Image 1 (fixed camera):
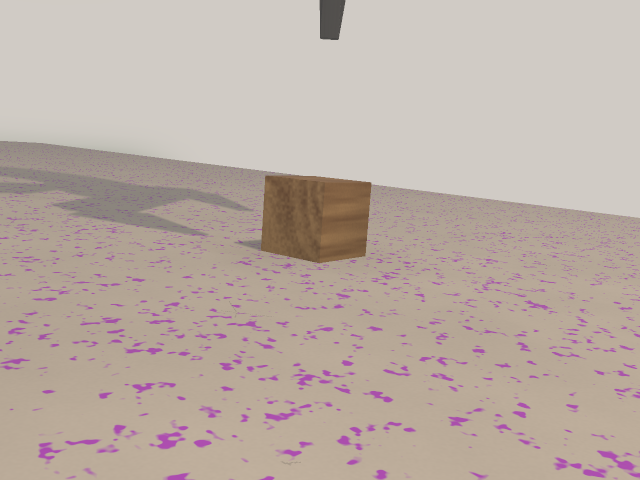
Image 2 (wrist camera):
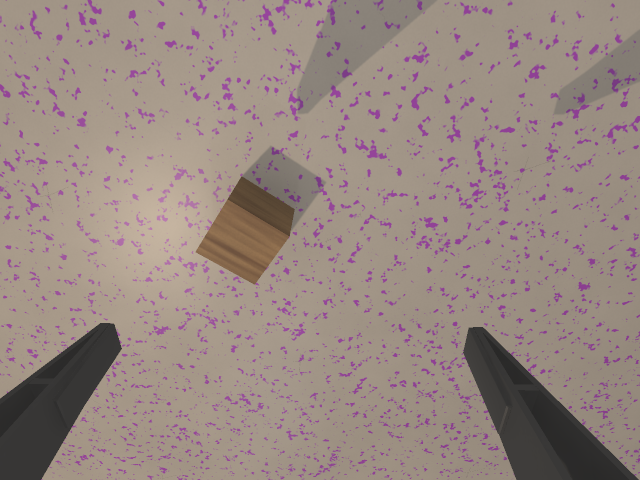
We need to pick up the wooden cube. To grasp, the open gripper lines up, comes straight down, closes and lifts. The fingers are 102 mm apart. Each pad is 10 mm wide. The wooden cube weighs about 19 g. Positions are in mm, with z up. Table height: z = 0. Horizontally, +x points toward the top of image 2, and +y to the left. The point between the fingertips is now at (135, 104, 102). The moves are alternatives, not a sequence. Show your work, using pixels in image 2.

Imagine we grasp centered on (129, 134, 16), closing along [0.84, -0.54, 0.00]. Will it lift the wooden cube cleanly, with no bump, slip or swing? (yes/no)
Open fingertips: (202, 299) and (298, 142)
Their height above the table: 16 mm
Way in: clear.
The fingers overlap it by 16 mm from their tips.
Width at the pads: 31 mm
Once gripped, the pads press on it head-on.
Weight: about 19 g
Center of mass: (248, 229), 1 mm horizontally from the middle of where it's gripped
The pads can hold that.
Answer: yes

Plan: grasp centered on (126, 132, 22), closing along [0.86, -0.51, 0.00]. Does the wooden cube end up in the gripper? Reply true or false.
Open fingertips: (206, 312) and (299, 151)
Their height above the table: 22 mm
Way in: clear.
The fingers overlap it by 10 mm from their tips.
Width at the pads: 32 mm
Once gripped, the pads press on it head-on.
Weight: about 19 g
Center of mass: (248, 229), 2 mm horizontally from the middle of where it's gripped
The pads can hold that.
Answer: true

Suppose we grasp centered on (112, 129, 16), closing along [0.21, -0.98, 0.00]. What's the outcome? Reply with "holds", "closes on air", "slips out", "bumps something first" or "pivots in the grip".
Open fingertips: (164, 275) and (354, 240)
Their height above the table: 16 mm
Way in: clear.
The fingers overlap it by 16 mm from their tips.
They meet a corner or a slope.
That's too steep for friction to hold.
Answer: slips out

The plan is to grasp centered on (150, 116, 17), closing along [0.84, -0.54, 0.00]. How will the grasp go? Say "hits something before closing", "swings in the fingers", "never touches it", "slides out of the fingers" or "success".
Open fingertips: (231, 267) and (340, 90)
Their height above the table: 17 mm
Way in: clear.
The fingers overlap it by 15 mm from their tips.
Width at the pads: 31 mm
Once gripped, the pads press on it head-on.
Weight: about 19 g
Center of mass: (248, 229), 3 mm horizontally from the middle of where it's gripped
The pads can hold that.
Answer: success

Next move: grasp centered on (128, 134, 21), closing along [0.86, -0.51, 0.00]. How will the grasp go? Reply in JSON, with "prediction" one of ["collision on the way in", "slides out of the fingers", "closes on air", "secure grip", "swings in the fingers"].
Open fingertips: (202, 306) and (295, 144)
Their height above the table: 21 mm
Way in: clear.
The fingers overlap it by 11 mm from their tips.
Width at the pads: 31 mm
Once gripped, the pads press on it head-on.
Weight: about 19 g
Center of mass: (248, 229), 1 mm horizontally from the middle of where it's gripped
The pads can hold that.
Answer: {"prediction": "secure grip"}
